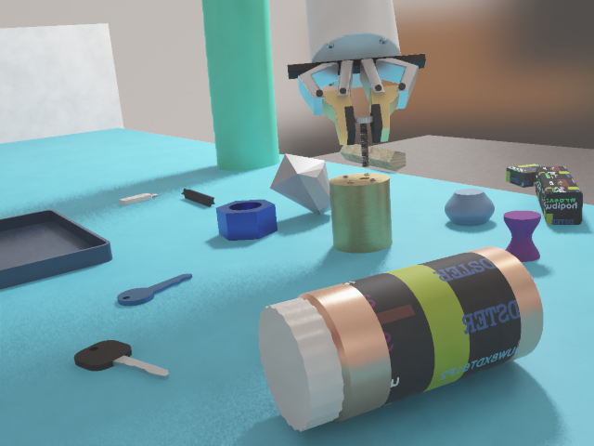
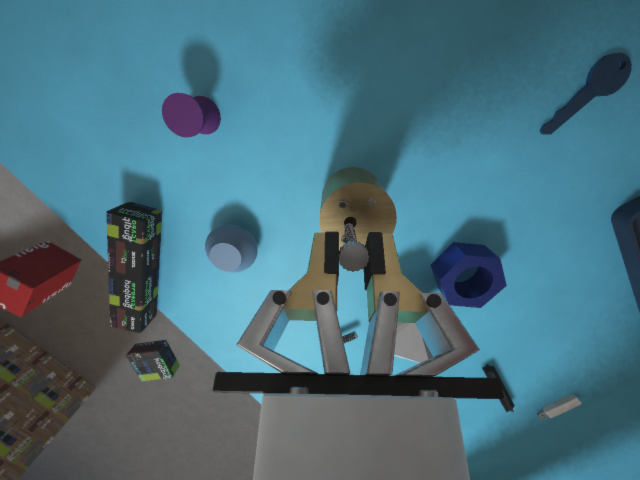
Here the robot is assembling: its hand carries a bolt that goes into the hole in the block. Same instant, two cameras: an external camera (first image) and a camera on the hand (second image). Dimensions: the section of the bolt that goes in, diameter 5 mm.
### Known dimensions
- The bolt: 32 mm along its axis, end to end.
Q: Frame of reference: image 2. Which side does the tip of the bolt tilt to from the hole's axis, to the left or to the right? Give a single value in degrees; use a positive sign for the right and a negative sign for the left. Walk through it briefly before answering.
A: Tip at (349, 228)
30 mm back along its center line: (353, 255)
If it were straight, that would be at (353, 255)
The difference has a component of 0.3 px to the left
At about 2.57 px/mm, that's 0.3 / 2.57 = 0.1 mm
Its tail end leans asin(0.1 / 30) = 0° that way
=> 0

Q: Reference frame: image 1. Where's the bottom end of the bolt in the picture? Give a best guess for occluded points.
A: (365, 166)

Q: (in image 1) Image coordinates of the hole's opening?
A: (364, 178)

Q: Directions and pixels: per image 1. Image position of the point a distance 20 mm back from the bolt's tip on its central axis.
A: (364, 135)

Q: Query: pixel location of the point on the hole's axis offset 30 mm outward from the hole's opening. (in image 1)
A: (362, 132)

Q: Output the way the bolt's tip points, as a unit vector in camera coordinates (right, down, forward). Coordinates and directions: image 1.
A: [0.08, 0.96, 0.26]

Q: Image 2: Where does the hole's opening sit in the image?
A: (350, 222)

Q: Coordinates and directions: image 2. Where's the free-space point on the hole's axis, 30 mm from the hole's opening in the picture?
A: (355, 247)

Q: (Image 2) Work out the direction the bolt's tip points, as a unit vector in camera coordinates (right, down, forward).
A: [0.02, -0.41, 0.91]

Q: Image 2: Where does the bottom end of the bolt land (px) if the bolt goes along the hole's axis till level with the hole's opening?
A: (348, 222)

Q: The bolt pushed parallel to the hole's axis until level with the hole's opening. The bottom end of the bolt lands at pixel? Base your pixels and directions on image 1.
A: (366, 178)
